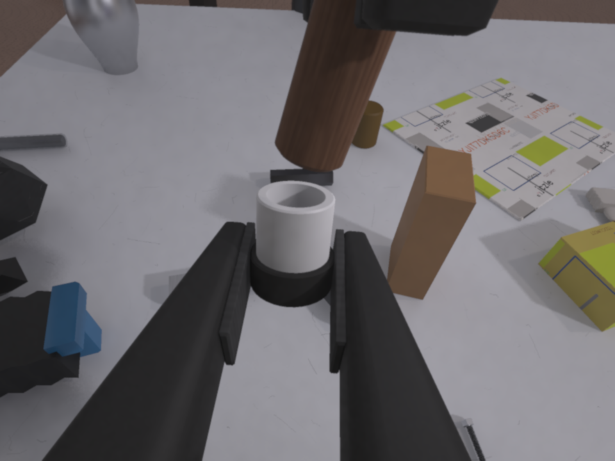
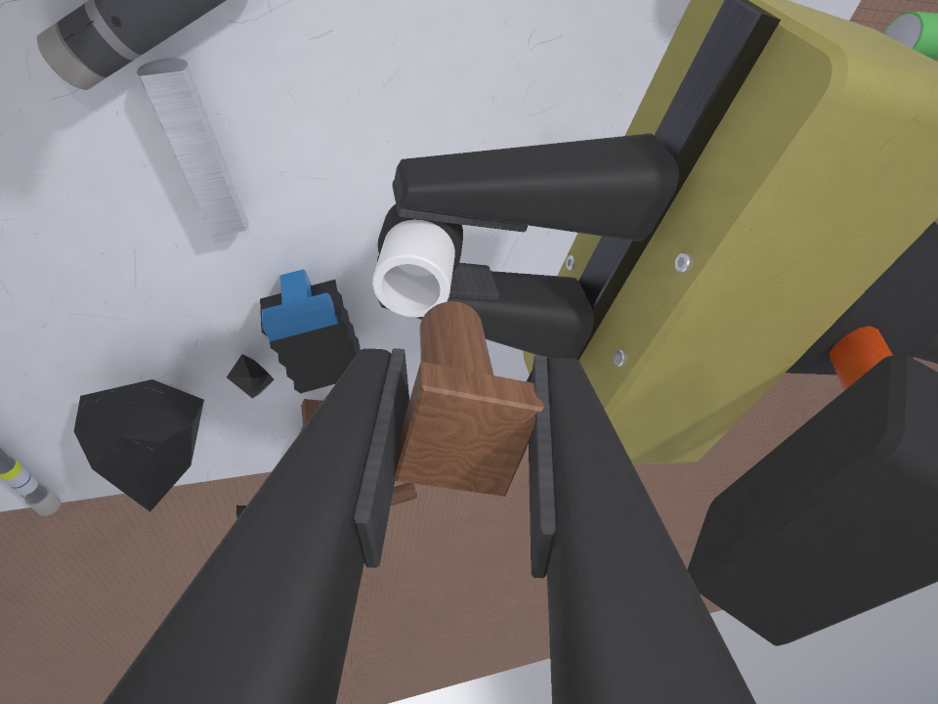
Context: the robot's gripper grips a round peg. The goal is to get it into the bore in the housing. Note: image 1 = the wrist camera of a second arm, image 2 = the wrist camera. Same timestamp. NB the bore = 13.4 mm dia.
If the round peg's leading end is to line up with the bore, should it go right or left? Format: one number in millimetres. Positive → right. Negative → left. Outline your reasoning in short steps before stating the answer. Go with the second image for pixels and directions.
Tip at [450, 327], bore at [410, 288]
Gap along the axis ≈ 12.0 mm
Pushed straight in, it lands at [455, 292]
Its miss has a component of 44.2 px right
Scale that way ≈ 4.43 px/mm
Offset = 44.2 / 4.43 = 10.0 mm
Answer: -10.0
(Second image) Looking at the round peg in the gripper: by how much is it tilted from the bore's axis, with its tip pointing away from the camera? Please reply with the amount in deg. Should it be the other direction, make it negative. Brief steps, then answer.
If it were straight, the round peg would be seen about 42° from end-on
It's seen about 29° from end-on
Its tail end leans 42 - 29 = 13° toward the camera, so its tip points away from the camera
Answer: +13
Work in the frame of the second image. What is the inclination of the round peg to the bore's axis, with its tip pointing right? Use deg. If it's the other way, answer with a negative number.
-6
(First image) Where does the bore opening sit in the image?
[296, 194]
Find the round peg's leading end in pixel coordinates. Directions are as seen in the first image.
[307, 157]
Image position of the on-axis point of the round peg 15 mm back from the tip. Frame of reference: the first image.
[335, 74]
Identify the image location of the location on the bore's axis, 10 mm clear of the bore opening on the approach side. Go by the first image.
[298, 151]
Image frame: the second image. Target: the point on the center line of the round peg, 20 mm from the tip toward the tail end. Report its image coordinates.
[457, 380]
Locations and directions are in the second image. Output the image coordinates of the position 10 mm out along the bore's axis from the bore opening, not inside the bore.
[404, 317]
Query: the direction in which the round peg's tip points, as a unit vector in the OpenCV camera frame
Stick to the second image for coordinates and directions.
[-0.10, -0.52, 0.85]
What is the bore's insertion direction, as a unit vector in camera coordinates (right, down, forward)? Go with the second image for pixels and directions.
[0.06, -0.69, 0.73]
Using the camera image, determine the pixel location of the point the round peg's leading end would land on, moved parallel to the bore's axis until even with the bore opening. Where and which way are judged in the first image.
[303, 215]
